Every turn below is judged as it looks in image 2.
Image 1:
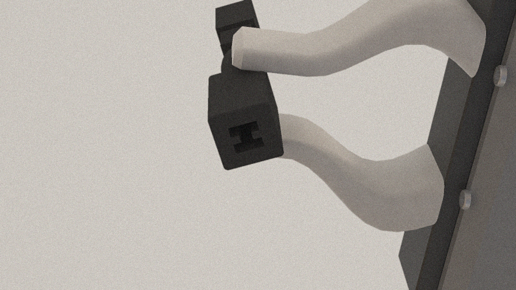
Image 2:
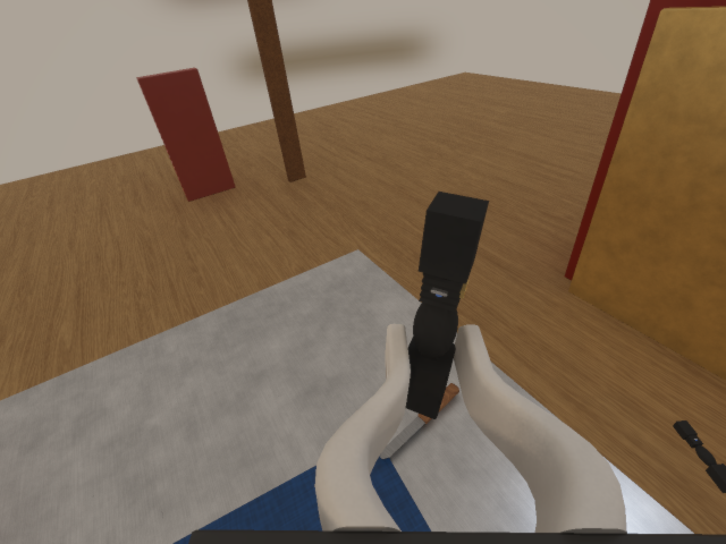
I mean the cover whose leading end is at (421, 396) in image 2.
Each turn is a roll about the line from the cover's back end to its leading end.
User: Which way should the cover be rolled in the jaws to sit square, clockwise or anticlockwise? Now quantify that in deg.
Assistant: anticlockwise, 24 degrees
